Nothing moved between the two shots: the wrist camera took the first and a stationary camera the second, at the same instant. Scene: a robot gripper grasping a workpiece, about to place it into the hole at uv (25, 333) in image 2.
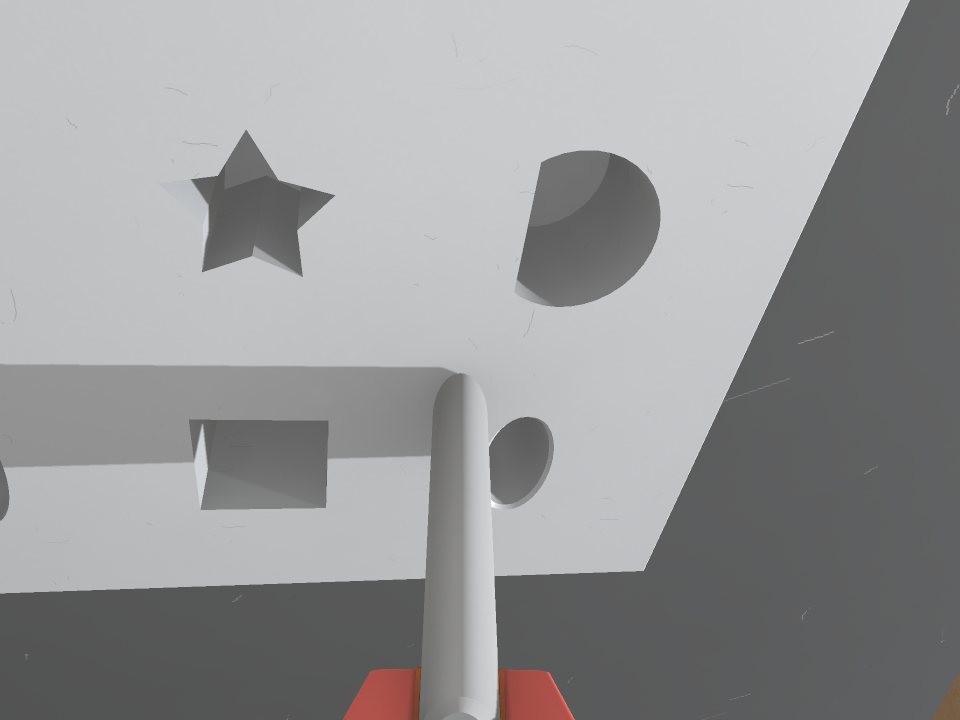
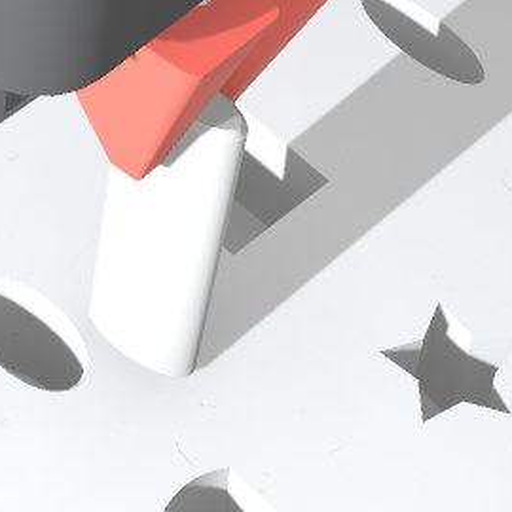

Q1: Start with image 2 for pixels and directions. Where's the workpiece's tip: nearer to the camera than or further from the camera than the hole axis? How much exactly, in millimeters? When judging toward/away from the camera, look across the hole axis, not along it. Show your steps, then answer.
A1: Image 2: tip at (140, 339), hole at (25, 333)
Image 1: tip at (460, 415), hole at (515, 465)
Let g be the gap along the axis, d the offset away from image 2's camera, and s the offset to the right in image 2
s ≈ 19.6 mm
In image 2 it looks -1.8 mm out along the axis: 0.54 g + 0.84 d - 0.04 s = -1.8
In image 1 it looks -7.8 mm across the axis (right is positive): -0.88 d - 0.47 s = -7.8
Solving: g = 0.6 mm, d = -1.6 mm
Answer: 1.6 mm nearer

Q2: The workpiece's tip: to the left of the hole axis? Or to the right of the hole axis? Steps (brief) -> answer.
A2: Tip at (140, 339), hole at (25, 333)
Gap along the axis ≈ 0.7 mm
Pushed straight in, it lands at (140, 341)
Its miss has a component of 114.9 px to the right
Scale that way ≈ 5.87 px/mm
Offset = 114.9 / 5.87 = 19.6 mm
Answer: right

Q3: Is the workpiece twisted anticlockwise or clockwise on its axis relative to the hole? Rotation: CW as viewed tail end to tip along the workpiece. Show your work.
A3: Across its tip, its midline runs from (97, 306) to (184, 372)
Matched to the hole, that would run from (101, 303) to (180, 376)
So it's rolled about 7° anticlockwise
Answer: anticlockwise

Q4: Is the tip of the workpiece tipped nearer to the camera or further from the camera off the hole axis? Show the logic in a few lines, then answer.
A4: Tip at (140, 339)
30 mm back along its center line: (162, 226)
If it were straight, that would be at (144, 238)
The difference has a component of 12.9 px further from the camera
At about 5.15 px/mm, that's 12.9 / 5.15 = 2.5 mm
Its tail end leans asin(2.5 / 30) = 5° that way, so its tip points nearer to the camera
Answer: nearer

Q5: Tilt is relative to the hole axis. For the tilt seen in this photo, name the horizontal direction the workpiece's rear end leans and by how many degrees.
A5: Right, 6°

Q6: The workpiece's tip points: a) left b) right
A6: a
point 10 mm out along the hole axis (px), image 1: (525, 503)
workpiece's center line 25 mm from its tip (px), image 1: (459, 520)
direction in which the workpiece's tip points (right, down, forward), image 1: [-0.01, -0.62, 0.79]
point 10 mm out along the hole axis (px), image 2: (24, 301)
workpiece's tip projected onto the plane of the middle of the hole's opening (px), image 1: (459, 413)

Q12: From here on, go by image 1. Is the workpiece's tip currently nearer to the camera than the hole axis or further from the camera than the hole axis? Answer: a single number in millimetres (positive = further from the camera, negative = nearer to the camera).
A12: -17.7
